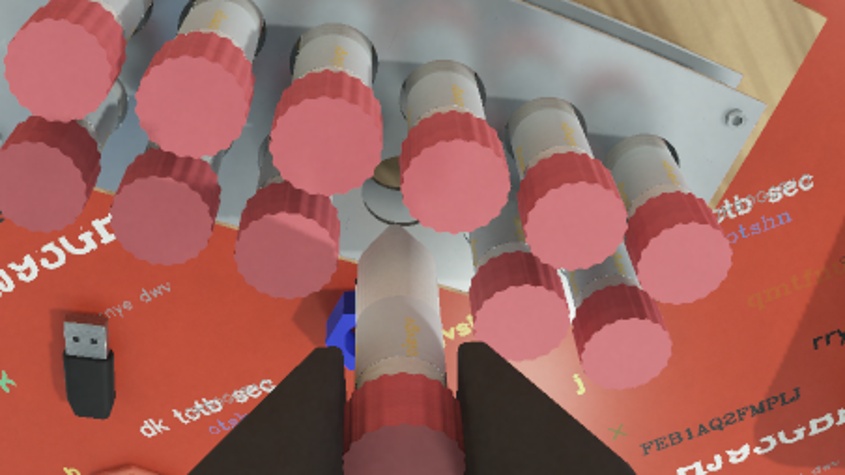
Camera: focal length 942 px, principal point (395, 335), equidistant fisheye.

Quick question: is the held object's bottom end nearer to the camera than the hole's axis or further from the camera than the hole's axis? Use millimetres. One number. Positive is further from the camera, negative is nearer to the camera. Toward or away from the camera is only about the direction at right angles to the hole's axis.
+1

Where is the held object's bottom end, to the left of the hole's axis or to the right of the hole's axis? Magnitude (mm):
left, 2 mm

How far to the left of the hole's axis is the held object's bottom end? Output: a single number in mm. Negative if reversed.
+2
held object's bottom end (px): (395, 231)
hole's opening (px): (402, 191)
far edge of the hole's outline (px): (404, 226)
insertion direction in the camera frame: [-0.02, -0.63, 0.78]
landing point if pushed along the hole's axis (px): (393, 194)
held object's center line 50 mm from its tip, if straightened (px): (401, 407)
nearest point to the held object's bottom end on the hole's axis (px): (404, 228)
